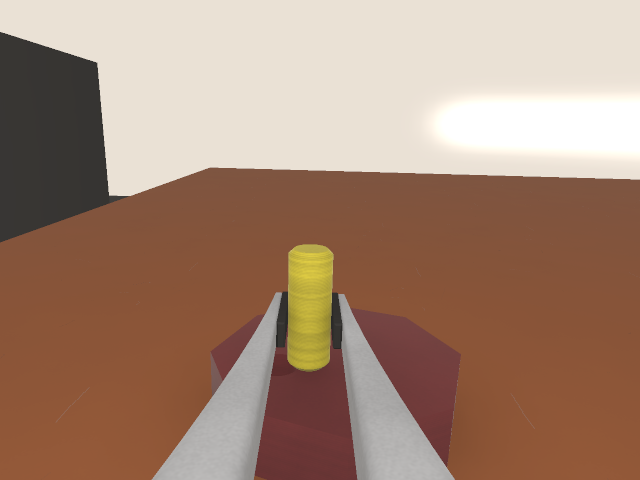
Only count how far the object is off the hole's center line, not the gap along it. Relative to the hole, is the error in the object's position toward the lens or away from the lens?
Toward the lens

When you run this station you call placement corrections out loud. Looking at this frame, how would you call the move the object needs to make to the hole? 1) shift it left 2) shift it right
1
